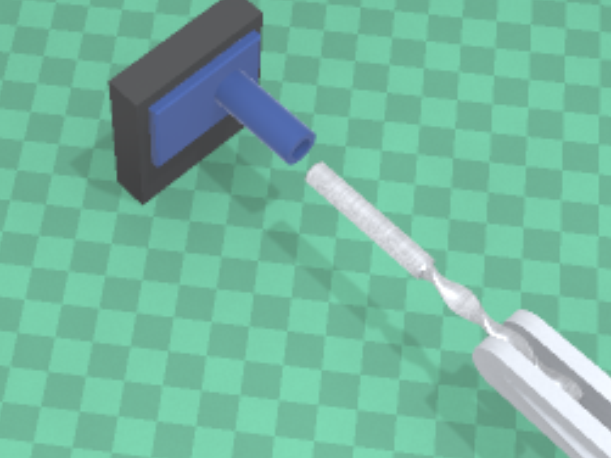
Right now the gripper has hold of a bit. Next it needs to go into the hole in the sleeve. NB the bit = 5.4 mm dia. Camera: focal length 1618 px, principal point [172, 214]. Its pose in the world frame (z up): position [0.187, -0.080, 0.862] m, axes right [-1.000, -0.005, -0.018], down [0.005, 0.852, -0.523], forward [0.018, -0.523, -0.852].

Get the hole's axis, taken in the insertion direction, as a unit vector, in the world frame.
[0.67, -0.74, 0.00]
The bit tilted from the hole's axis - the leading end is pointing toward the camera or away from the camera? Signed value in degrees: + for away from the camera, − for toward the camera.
0
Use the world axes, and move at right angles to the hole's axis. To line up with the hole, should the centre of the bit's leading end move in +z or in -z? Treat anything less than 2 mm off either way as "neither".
neither
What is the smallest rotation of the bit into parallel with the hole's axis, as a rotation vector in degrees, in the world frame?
[0, 0, 0]
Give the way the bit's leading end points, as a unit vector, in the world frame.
[0.67, -0.74, 0.00]
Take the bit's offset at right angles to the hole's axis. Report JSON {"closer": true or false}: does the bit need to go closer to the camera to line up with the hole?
{"closer": false}
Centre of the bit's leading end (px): [313, 170]
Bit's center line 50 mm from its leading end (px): [488, 324]
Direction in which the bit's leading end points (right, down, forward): [-0.67, -0.63, 0.40]
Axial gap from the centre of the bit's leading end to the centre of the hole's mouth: 6.3 mm
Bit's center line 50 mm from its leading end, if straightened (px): [488, 324]
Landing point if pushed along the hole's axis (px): [292, 152]
